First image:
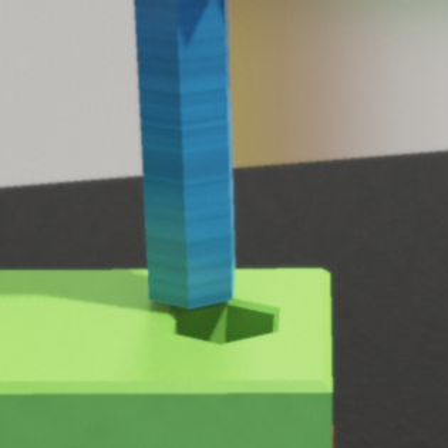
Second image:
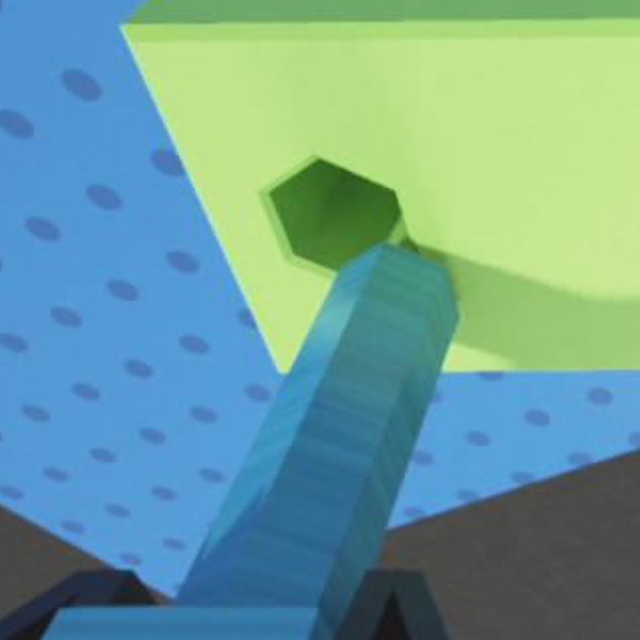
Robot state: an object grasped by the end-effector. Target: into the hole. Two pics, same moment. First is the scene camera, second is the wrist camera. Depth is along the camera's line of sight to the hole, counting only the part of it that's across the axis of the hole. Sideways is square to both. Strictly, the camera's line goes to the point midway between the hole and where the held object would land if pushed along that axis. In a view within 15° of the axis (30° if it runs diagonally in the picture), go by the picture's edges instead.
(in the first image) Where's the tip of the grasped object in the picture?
(192, 291)

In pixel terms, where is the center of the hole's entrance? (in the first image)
(224, 319)

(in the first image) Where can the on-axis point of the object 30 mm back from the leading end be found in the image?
(184, 73)

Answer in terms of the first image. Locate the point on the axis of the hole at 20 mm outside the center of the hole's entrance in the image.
(219, 174)

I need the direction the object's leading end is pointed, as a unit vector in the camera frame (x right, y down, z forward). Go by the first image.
[0.01, 0.91, 0.41]

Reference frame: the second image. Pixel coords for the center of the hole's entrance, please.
(341, 227)

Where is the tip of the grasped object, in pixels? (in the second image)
(401, 292)

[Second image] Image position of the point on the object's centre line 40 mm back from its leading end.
(280, 579)

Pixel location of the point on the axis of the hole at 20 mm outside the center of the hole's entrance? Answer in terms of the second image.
(278, 348)

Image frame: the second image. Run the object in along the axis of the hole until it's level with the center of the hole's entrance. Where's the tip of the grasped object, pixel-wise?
(404, 285)

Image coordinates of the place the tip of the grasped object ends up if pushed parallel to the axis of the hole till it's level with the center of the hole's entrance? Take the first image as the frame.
(193, 299)

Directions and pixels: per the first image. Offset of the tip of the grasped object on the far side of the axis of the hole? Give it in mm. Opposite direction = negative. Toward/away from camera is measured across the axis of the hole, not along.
7.7

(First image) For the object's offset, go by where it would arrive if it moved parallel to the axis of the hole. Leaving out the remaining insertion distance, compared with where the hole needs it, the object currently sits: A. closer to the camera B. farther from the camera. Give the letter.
B

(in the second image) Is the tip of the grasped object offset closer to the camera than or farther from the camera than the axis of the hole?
Farther

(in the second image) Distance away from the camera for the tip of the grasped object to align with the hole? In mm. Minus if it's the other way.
-3.4

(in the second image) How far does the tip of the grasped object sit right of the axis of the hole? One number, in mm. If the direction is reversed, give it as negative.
8.0

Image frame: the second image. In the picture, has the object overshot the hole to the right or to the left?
It has overshot to the right.
